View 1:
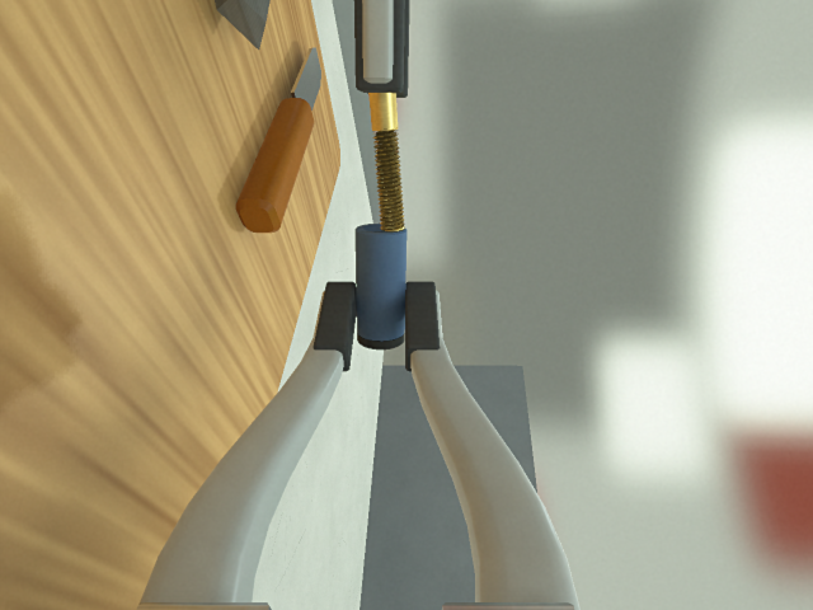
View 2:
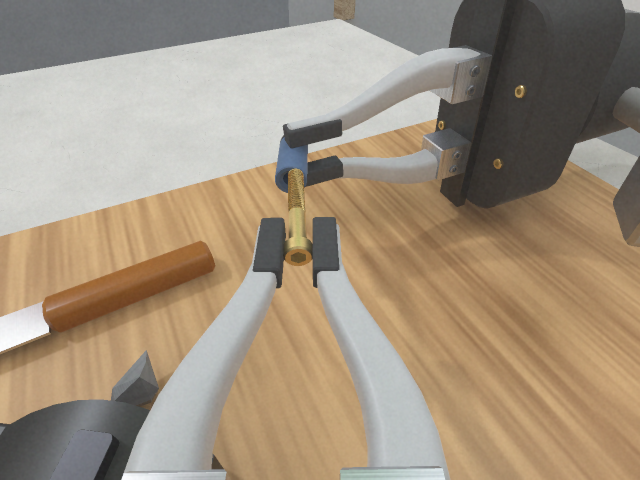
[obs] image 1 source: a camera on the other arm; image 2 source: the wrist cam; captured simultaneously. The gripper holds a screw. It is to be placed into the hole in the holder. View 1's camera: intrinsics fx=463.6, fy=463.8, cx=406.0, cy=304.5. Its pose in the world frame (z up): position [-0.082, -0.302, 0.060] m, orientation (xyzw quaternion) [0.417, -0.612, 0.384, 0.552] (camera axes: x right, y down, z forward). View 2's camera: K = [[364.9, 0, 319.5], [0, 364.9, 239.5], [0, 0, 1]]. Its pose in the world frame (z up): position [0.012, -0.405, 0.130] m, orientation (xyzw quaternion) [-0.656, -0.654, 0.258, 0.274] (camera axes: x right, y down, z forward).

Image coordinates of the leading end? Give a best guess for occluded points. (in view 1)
[392, 228]
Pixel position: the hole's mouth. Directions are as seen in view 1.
[381, 228]
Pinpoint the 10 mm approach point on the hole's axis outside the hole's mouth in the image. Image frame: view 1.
[381, 186]
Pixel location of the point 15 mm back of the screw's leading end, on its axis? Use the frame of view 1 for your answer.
[387, 163]
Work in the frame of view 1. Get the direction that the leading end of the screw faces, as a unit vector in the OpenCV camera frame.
[0.06, 0.91, 0.40]
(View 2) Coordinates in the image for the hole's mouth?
[290, 180]
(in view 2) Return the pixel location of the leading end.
[295, 174]
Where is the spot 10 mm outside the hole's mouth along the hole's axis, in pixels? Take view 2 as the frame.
[289, 195]
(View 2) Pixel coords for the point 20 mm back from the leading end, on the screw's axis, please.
[296, 209]
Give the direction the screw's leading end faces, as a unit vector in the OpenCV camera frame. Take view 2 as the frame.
[-0.07, -0.73, 0.68]
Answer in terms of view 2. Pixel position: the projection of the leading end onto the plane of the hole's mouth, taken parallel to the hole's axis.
[295, 174]
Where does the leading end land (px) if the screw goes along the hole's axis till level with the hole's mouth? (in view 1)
[392, 230]
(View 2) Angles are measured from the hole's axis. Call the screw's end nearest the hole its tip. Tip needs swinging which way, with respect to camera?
Away from the camera.
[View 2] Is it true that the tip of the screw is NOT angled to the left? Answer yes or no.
no
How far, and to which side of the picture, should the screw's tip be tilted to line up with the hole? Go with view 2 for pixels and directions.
4° to the right
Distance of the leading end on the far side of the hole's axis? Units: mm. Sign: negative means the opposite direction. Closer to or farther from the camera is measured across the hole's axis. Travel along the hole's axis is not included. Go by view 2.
-3
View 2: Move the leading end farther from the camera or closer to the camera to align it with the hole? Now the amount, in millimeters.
3 mm farther
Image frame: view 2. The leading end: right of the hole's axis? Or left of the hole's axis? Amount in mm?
2 mm right
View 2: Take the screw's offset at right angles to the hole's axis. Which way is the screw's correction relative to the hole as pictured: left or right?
Left
